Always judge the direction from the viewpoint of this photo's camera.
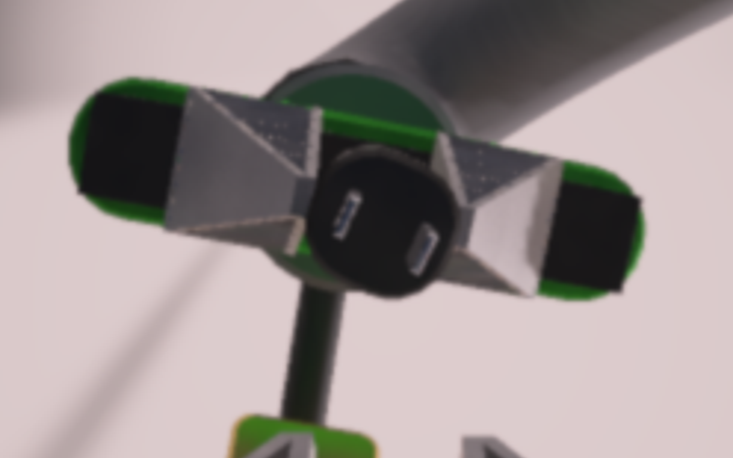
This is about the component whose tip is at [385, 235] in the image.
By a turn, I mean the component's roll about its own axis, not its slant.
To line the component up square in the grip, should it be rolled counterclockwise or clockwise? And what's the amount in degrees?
Counterclockwise, 14 deg

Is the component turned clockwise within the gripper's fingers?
Yes
